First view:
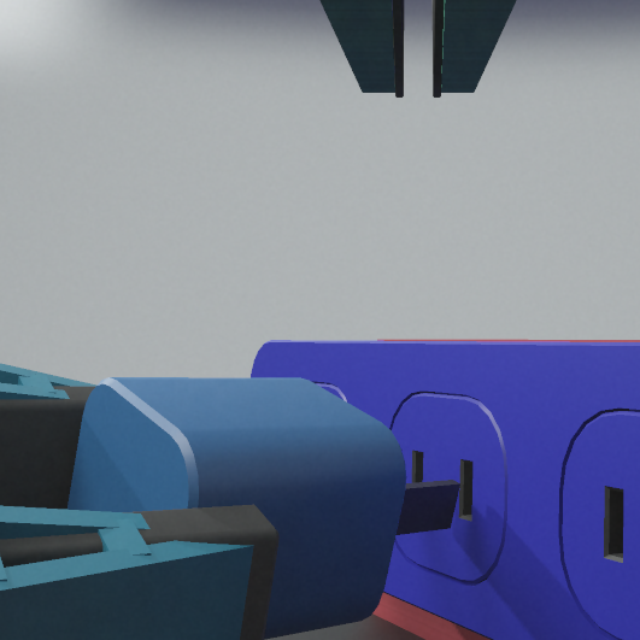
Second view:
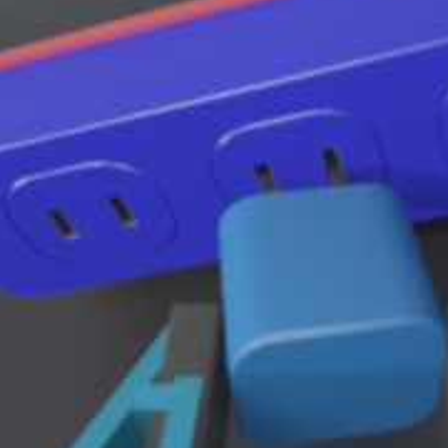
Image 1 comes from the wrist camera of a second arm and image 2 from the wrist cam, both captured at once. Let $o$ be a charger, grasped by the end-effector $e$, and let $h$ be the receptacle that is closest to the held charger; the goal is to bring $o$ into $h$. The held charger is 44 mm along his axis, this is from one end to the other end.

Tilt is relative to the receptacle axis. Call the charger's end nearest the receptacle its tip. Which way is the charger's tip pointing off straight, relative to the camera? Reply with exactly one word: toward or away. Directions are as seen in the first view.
away
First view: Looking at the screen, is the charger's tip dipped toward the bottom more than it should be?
No
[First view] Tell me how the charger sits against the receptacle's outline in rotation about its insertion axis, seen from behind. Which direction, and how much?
Clockwise, 16 degrees
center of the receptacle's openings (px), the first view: (440, 483)
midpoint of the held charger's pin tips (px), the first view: (424, 485)
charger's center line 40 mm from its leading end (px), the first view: (156, 508)
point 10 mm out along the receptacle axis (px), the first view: (378, 487)
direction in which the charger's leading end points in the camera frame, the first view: [0.76, 0.07, 0.65]
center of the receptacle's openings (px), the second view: (299, 172)
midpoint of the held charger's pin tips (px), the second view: (300, 183)
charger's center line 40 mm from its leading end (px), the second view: (336, 363)
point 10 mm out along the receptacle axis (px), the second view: (297, 211)
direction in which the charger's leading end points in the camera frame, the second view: [-0.16, -0.64, 0.75]
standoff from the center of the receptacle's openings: 2.9 mm
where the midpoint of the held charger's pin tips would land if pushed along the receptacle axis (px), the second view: (301, 172)
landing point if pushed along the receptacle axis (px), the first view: (441, 484)
